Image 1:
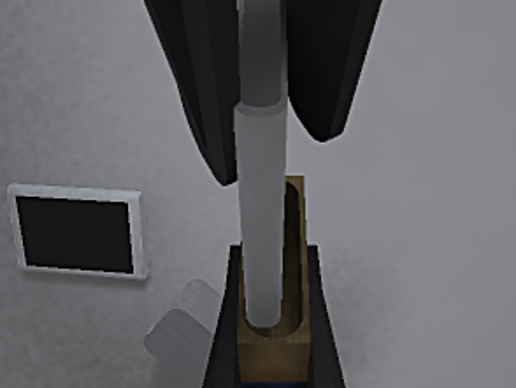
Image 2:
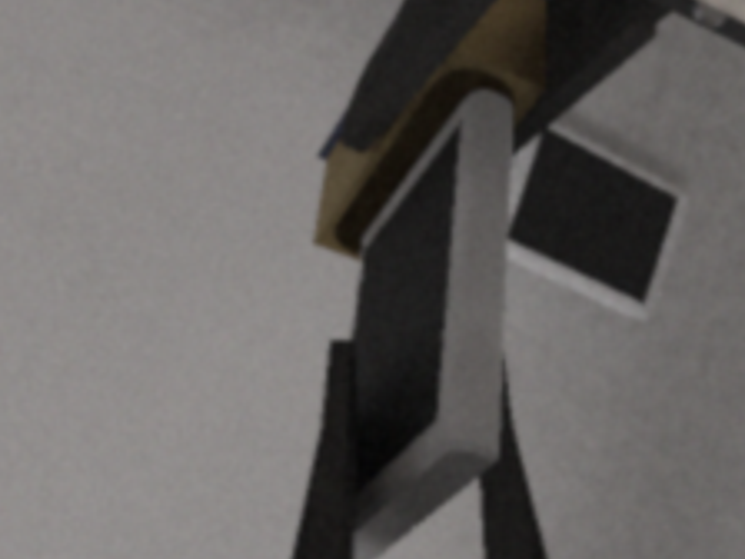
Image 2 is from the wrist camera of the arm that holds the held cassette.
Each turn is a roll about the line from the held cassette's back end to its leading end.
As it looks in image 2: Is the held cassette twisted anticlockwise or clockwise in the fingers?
Clockwise

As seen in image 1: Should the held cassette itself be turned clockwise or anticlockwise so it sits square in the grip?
Anticlockwise

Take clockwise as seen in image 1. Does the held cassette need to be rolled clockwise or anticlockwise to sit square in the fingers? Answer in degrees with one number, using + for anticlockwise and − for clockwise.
28

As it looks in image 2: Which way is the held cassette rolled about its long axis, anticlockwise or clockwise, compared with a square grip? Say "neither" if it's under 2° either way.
Clockwise
